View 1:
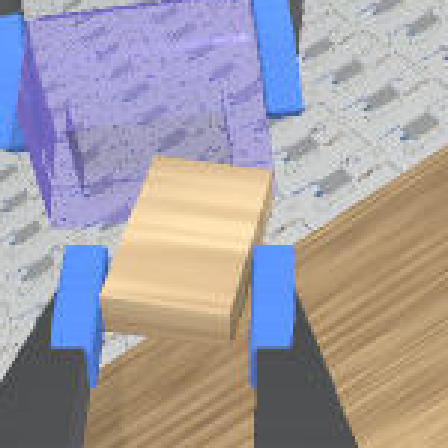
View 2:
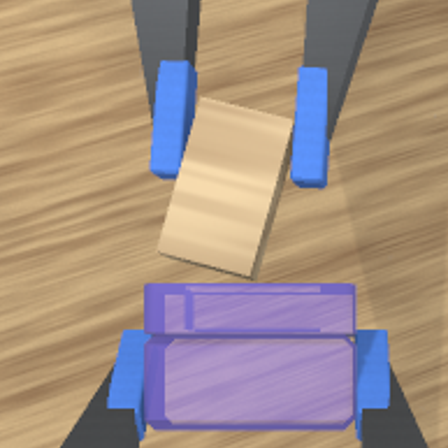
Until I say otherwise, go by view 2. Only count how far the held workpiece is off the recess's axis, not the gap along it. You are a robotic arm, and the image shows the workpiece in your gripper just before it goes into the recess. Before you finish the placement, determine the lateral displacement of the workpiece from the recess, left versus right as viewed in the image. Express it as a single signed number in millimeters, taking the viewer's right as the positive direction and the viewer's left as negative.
-8.5 mm

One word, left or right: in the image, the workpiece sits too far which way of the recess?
left

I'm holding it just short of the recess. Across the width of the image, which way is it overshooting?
To the left.

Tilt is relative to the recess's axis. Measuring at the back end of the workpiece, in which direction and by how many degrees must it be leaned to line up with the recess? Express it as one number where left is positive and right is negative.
+16°

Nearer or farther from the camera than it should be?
farther

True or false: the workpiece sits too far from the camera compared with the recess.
True
